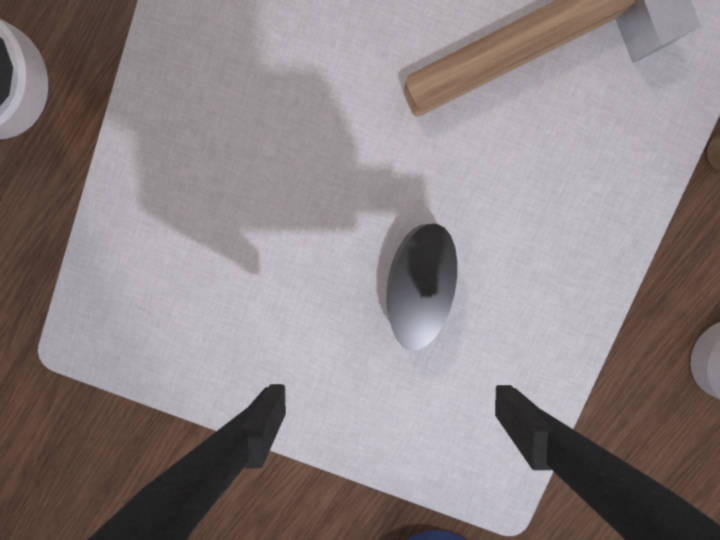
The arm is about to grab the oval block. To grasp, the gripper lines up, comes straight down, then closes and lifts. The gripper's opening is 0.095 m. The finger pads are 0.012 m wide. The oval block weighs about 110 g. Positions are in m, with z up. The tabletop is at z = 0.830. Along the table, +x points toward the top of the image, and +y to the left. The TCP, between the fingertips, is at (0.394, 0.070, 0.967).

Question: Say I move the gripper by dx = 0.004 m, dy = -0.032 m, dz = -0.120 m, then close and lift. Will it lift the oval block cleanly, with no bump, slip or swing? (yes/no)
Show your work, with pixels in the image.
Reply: Open fingertips: (360, 325) and (483, 325)
Their height above the table: 0.017 m
Way in: clear.
The fingers overlap it by 0.019 m from their tips.
Width at the pads: 0.037 m
Once gripped, the pads press on it about 20° from head-on.
Weight: about 110 g
Center of mass: (419, 284), 0.033 m horizontally from the middle of where it's gripped
The pads can hold that.
Answer: yes

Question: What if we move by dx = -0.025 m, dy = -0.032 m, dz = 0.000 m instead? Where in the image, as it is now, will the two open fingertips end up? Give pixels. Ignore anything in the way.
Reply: (356, 452) and (563, 453)

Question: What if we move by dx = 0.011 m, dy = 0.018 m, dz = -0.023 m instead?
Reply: (260, 359) and (444, 359)

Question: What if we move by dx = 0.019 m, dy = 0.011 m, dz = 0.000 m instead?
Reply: (260, 359) and (471, 359)

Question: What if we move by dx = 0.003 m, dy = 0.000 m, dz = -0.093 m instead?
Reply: (314, 336) and (450, 336)

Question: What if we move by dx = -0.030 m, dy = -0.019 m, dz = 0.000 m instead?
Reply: (328, 462) and (534, 464)

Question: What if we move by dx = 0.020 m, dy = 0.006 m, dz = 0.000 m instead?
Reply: (271, 356) and (482, 357)

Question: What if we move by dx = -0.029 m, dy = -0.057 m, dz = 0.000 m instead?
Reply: (409, 460) and (617, 462)

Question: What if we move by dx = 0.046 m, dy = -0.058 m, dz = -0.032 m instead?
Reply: (407, 289) and (589, 289)
